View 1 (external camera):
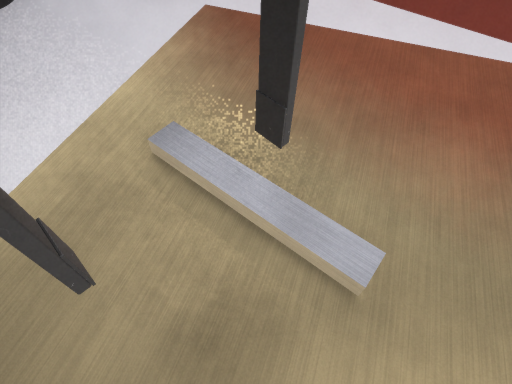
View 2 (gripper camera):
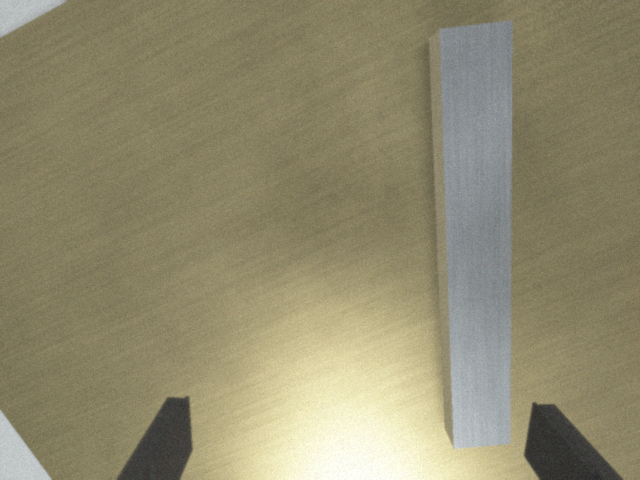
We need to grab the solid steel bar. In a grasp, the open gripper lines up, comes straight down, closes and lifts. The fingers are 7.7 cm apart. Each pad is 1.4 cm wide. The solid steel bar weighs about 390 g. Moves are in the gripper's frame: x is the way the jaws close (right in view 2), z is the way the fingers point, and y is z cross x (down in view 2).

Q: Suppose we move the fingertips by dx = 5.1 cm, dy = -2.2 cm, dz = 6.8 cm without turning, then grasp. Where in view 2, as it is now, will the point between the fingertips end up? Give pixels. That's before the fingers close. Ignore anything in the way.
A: (477, 258)

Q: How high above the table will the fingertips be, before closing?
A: 0.9 cm

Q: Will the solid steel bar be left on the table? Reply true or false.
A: false

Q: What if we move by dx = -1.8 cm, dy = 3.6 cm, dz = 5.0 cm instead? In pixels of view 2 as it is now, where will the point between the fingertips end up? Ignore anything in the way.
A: (295, 414)

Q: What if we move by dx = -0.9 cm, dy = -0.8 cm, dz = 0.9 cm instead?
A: (321, 373)
